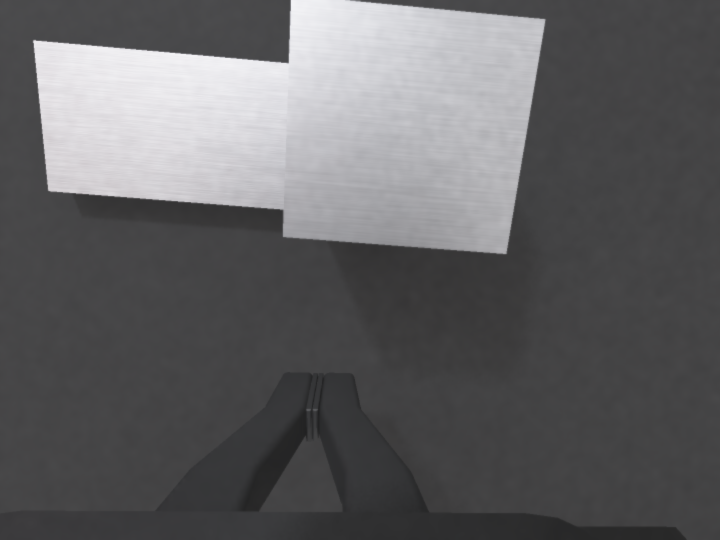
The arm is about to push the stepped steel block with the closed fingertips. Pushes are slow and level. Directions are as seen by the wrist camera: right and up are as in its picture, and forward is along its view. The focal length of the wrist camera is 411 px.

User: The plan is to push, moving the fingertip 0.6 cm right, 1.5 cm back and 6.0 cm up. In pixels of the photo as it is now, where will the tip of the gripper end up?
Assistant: (335, 192)

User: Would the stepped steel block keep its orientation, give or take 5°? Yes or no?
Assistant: Yes
